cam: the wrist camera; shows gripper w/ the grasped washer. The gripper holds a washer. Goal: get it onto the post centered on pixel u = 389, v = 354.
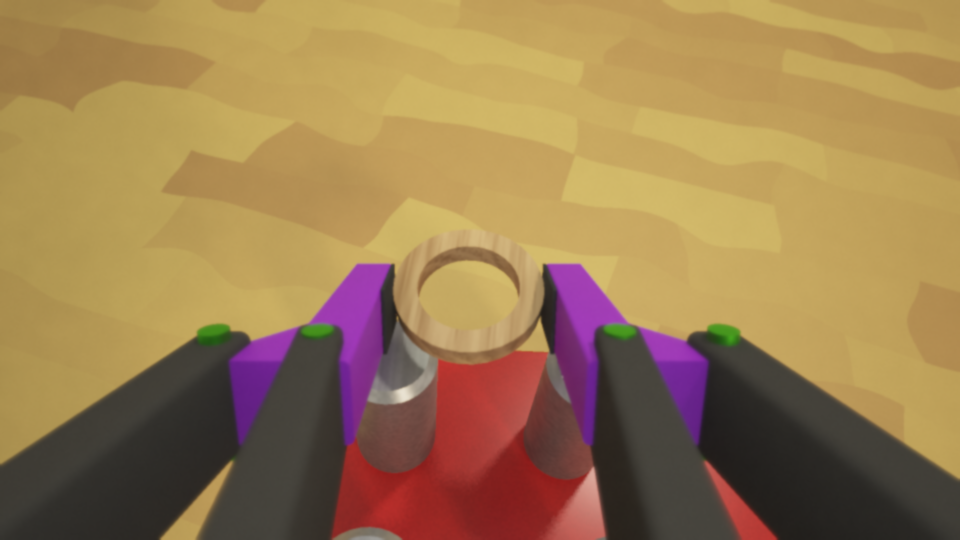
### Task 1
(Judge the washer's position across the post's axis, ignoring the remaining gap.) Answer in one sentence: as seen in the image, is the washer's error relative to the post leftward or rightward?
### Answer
Its error is rightward.
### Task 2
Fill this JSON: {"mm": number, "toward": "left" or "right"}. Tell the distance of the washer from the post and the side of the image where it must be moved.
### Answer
{"mm": 17, "toward": "left"}
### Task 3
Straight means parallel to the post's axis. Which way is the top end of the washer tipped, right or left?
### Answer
It's tipped left.
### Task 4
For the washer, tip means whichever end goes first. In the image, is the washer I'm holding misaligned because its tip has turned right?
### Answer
Yes
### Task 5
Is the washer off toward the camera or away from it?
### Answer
away
